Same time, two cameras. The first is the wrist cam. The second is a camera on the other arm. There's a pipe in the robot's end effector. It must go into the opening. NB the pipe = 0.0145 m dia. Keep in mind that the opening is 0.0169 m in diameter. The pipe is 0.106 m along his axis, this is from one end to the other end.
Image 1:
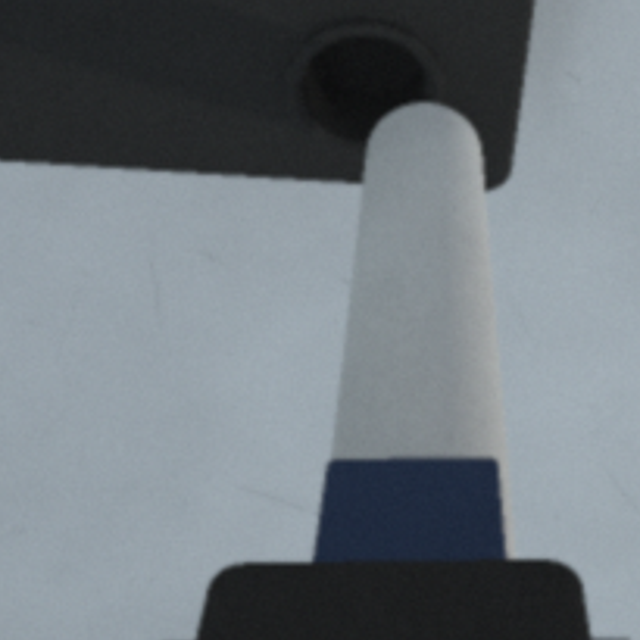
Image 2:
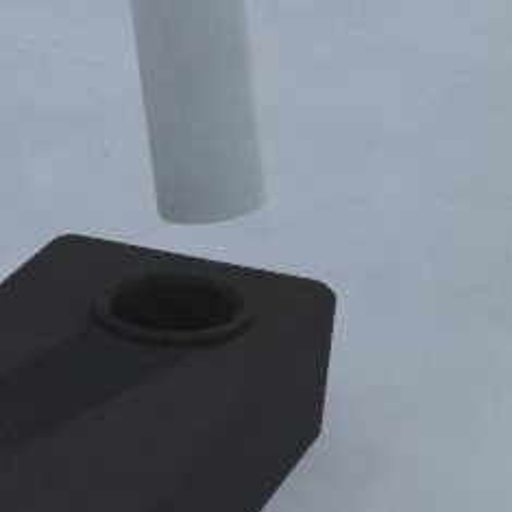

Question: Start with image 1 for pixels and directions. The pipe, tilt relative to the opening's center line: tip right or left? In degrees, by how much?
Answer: right, 1°
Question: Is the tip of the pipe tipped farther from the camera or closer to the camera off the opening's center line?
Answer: farther
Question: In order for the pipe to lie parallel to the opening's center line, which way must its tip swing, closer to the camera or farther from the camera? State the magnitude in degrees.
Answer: closer, 11°
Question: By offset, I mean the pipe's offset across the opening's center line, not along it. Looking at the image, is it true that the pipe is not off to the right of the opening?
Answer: No
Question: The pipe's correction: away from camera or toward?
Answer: Toward the camera.
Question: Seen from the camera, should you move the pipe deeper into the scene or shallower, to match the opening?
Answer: Shallower
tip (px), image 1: (424, 156)
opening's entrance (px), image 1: (364, 93)
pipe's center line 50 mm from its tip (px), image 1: (420, 385)
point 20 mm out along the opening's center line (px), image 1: (358, 185)
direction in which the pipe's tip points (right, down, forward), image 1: [0.00, -0.30, 0.96]
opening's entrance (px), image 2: (172, 302)
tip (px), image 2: (212, 205)
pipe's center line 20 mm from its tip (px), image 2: (194, 52)
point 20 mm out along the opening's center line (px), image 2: (183, 154)
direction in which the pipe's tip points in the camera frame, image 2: [0.18, 0.86, 0.48]
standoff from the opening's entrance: 10.9 mm
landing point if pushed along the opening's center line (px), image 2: (206, 283)
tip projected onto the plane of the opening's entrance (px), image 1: (424, 108)
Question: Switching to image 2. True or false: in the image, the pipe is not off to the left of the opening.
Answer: True
